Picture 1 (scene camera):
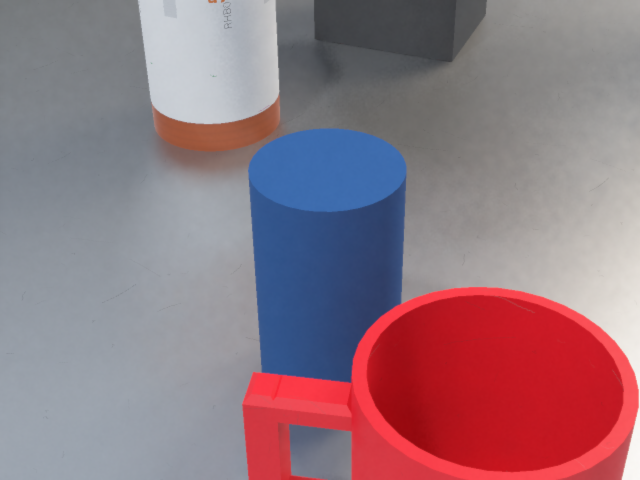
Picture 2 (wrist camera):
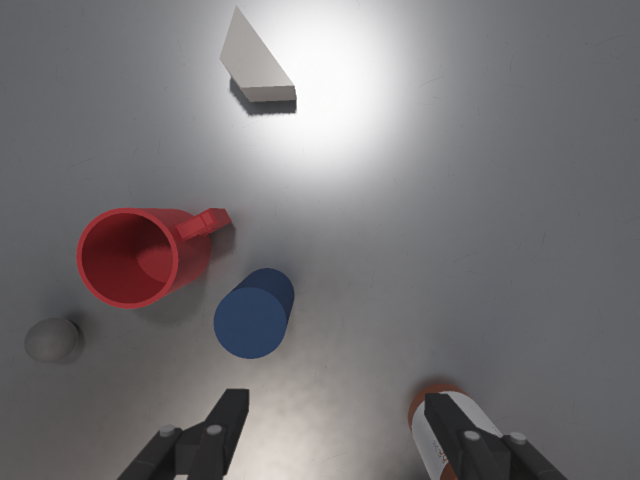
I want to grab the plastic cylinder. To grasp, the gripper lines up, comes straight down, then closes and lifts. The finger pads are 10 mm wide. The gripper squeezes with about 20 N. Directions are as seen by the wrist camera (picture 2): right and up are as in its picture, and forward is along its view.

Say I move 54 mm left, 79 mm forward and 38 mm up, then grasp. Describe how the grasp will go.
The fingers miss it, and close on air.

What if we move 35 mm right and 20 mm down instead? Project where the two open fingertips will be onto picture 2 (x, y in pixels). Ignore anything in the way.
(334, 449) and (509, 453)
